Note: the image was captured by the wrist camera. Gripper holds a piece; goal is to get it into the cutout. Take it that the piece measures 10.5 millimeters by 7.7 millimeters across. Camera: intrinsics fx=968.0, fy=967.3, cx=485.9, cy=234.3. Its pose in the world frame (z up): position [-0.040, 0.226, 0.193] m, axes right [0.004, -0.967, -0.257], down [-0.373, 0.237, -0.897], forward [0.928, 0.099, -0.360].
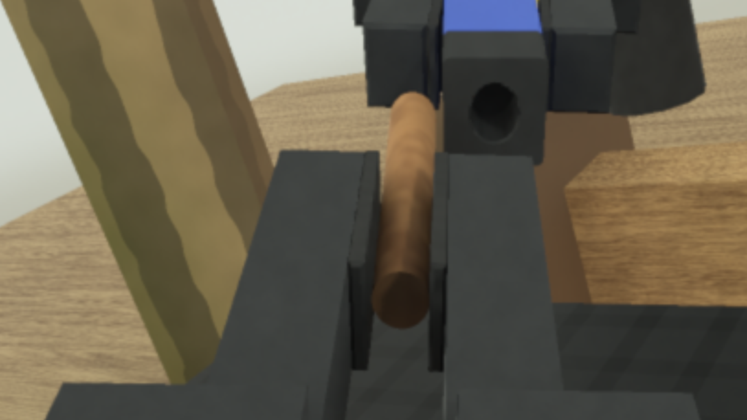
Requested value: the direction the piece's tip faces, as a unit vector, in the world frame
[0.95, -0.06, 0.31]
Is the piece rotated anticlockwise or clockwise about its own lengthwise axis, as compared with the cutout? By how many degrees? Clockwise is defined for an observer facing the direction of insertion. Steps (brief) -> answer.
Across its tip, its midline runs from (390, 119) to (436, 120)
Matched to the cutout, that would run from (390, 119) to (436, 119)
So it's rolled about 1° clockwise
Answer: Clockwise, 1 deg
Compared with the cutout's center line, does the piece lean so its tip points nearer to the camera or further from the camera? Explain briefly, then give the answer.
If it were straight, the piece would be seen about 27° from end-on
It's seen about 33° from end-on
Its back end leans 33 - 27 = 6° further from the camera, so its tip points nearer to the camera
Answer: Nearer
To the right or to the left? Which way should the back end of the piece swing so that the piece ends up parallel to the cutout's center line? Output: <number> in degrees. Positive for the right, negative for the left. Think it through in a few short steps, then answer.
Tip at (413, 119)
30 mm back along its center line: (405, 236)
If it were straight, that would be at (405, 217)
The difference has a component of 0.7 px to the left
At about 7.1 px/mm, that's 0.7 / 7.1 = 0.1 mm
Its back end leans asin(0.1 / 30) = 0° that way
Answer: 0
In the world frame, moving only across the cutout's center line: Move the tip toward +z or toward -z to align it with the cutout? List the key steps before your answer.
Move to the right ≈ 13.7 mm, along [0.03, -0.96, -0.27]
Move further from the camera ≈ 0.8 mm, along [0.20, 0.27, -0.94]
z: 13.7 × -0.27 + 0.8 × -0.94 = -4.5 mm
Answer: -z
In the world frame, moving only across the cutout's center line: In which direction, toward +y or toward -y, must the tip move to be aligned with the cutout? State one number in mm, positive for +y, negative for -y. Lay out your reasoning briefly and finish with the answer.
Move to the right ≈ 13.7 mm, along [0.03, -0.96, -0.27]
Move further from the camera ≈ 0.8 mm, along [0.20, 0.27, -0.94]
y: 13.7 × -0.96 + 0.8 × 0.27 = -12.9 mm
Answer: -12.9
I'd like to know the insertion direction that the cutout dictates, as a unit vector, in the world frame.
[0.98, -0.02, 0.20]
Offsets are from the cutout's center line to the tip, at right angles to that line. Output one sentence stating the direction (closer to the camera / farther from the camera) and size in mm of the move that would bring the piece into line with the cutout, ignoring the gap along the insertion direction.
Move it 0.8 mm farther from the camera.
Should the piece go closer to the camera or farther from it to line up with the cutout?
Farther
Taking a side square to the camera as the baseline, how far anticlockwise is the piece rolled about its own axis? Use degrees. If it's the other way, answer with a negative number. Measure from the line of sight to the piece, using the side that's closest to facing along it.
4
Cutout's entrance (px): (494, 113)
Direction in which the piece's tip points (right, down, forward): [-0.02, -0.64, 0.76]
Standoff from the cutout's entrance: 3.9 mm
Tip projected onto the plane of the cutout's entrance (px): (414, 109)
